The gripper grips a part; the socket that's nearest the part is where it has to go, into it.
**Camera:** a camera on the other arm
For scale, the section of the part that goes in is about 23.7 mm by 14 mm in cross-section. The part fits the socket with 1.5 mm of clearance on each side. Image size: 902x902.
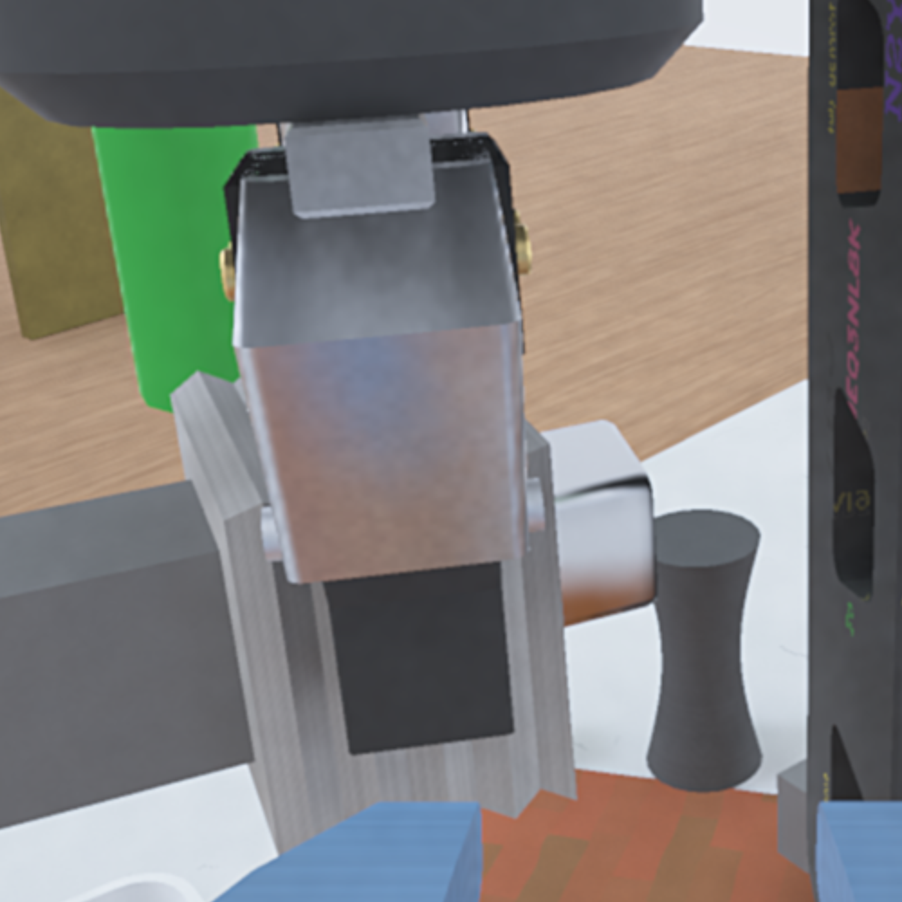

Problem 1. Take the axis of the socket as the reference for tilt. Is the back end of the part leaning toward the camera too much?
Yes
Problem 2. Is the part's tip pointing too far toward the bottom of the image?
No
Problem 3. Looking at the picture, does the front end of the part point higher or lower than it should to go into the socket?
higher
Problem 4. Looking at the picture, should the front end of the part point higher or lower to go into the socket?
lower
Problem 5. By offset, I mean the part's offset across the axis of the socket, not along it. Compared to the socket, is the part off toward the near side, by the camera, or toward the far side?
Toward the far side, 5.5 mm.
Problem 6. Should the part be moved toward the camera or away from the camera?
toward the camera
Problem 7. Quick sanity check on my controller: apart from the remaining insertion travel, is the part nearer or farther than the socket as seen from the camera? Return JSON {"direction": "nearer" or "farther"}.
{"direction": "farther"}
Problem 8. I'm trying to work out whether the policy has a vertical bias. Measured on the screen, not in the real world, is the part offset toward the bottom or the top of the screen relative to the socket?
Top
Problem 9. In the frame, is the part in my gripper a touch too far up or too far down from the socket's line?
up
